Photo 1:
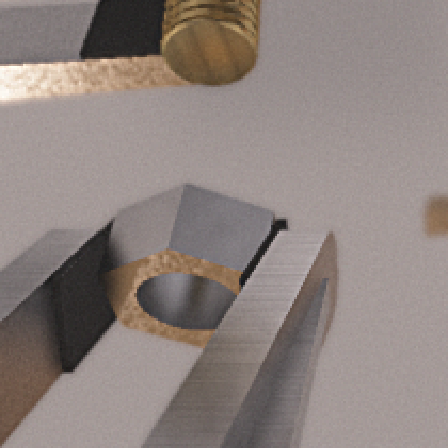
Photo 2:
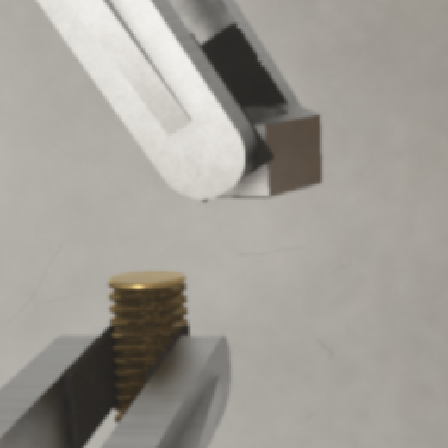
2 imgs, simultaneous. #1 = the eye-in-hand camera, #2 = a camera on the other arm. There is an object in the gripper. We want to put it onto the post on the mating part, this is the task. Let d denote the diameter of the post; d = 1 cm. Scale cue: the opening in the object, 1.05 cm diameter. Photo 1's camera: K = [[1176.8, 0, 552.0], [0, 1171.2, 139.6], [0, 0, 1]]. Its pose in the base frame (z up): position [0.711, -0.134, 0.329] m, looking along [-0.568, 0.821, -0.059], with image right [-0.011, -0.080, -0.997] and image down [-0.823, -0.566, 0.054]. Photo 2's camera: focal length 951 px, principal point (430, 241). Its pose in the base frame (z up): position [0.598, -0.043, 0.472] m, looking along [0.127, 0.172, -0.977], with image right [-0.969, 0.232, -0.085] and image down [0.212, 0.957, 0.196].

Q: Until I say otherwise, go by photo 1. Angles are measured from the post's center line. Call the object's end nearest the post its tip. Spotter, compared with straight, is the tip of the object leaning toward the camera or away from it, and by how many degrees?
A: Toward the camera, 3°
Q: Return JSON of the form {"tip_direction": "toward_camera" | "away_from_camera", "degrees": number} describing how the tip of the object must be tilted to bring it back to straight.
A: {"tip_direction": "away_from_camera", "degrees": 3}
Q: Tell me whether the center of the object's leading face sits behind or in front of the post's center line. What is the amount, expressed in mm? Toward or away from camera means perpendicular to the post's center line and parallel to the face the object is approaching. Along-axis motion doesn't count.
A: 14.3 mm behind
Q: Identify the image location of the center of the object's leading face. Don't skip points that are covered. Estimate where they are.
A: (206, 235)
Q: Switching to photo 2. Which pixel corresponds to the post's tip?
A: (147, 276)
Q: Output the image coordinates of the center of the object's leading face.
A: (247, 182)
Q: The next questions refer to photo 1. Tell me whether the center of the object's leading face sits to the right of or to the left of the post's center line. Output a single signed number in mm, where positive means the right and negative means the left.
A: +1.1
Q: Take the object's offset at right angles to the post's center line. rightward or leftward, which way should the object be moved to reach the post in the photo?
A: leftward
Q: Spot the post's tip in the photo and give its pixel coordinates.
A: (210, 56)
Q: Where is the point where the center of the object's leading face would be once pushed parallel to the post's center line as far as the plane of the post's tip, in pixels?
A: (213, 148)
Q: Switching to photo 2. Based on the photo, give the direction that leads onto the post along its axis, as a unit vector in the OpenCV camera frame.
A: [0.00, 0.99, 0.14]
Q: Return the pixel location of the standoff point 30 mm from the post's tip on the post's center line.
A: (137, 36)
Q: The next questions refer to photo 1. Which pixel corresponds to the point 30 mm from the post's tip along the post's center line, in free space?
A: (189, 293)
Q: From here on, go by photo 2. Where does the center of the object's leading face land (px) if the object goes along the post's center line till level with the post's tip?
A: (250, 282)
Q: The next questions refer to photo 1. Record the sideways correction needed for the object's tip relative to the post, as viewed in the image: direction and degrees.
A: Left, 8°
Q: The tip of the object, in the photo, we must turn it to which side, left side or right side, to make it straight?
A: left
